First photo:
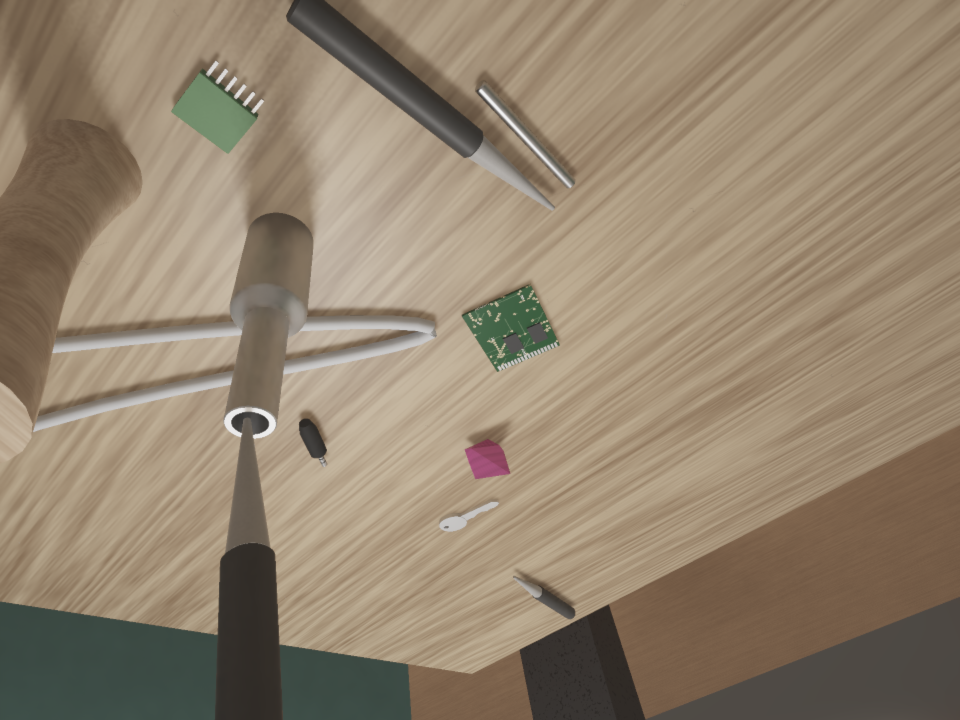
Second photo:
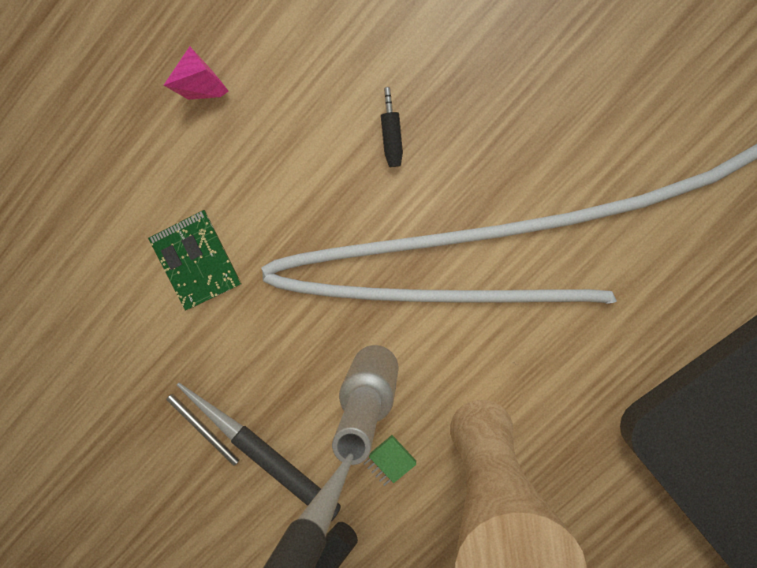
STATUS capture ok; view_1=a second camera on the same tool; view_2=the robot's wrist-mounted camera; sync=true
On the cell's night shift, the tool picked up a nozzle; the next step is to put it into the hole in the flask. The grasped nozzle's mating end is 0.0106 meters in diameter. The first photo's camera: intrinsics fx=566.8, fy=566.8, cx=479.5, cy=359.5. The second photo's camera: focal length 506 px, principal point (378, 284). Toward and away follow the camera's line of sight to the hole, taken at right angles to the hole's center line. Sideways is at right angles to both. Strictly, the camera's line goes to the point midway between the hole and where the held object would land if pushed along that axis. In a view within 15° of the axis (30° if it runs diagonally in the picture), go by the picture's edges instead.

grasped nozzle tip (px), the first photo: (247, 420)
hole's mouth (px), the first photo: (250, 423)
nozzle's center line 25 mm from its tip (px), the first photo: (247, 486)
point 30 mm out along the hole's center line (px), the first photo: (235, 509)
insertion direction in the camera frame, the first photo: [-0.16, -0.69, 0.71]
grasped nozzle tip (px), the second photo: (350, 456)
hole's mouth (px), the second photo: (351, 446)
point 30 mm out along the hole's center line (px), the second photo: (338, 488)
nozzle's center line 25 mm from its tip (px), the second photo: (330, 493)
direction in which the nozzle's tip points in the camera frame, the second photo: [0.23, -0.19, 0.96]
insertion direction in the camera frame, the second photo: [0.09, -0.14, 0.99]
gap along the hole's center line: 1.4 mm
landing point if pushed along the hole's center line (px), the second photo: (351, 454)
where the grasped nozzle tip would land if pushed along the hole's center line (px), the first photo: (247, 416)
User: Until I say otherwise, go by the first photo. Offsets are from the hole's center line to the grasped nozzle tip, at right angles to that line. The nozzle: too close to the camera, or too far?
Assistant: Too close
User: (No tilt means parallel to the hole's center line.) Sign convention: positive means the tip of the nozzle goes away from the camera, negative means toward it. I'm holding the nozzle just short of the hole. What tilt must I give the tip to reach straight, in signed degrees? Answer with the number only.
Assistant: -6
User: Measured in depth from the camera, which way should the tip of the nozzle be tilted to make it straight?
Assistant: Toward the camera
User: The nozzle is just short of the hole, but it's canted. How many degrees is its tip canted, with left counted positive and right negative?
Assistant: +7°
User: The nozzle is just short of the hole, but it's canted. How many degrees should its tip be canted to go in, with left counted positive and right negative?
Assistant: -7°
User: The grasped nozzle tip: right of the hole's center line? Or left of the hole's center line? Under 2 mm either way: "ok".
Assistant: ok
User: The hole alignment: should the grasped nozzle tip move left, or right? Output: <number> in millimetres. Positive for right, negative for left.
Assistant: 1.1
